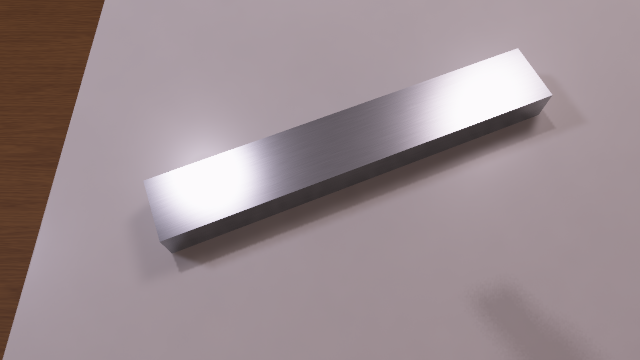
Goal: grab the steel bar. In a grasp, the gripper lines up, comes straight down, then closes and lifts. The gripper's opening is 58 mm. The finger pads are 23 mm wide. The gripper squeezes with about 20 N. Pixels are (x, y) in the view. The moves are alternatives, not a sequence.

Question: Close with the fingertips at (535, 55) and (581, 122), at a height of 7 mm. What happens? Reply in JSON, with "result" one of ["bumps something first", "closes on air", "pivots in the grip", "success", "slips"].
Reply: {"result": "closes on air"}

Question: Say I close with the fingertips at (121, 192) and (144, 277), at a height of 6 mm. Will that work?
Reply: No
